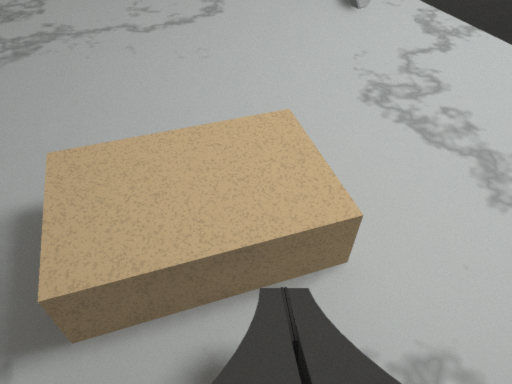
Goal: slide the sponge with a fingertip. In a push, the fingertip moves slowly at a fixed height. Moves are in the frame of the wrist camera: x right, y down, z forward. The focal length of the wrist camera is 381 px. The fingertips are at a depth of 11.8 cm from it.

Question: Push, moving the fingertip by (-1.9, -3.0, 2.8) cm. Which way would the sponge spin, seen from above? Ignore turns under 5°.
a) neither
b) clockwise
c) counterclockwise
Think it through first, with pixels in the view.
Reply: The push goes from (283, 299) to (229, 200).
In the view, it goes mostly up.
The center of mass is at (197, 207). Projected to the push's height, it's at (195, 191).
The push's line passes right of the center of mass.
Pushing up, right of the center of mass, turns it counterclockwise.
Answer: c
